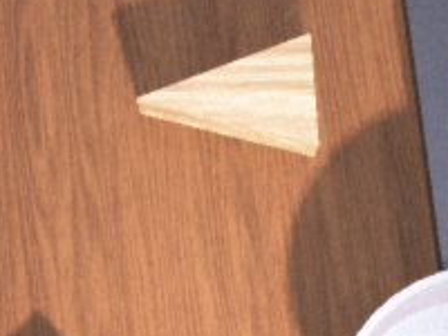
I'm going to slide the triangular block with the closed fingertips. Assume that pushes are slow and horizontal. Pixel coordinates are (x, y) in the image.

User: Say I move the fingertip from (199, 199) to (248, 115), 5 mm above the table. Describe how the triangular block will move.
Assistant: It slides along with almost no turn.
